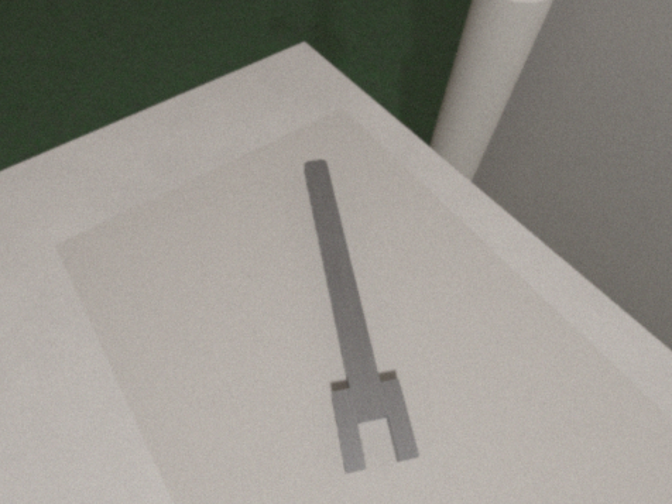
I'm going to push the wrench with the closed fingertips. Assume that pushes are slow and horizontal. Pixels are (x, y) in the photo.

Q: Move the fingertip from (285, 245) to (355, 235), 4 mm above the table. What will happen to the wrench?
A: It slides, and turns clockwise by about 20° (seen from above).
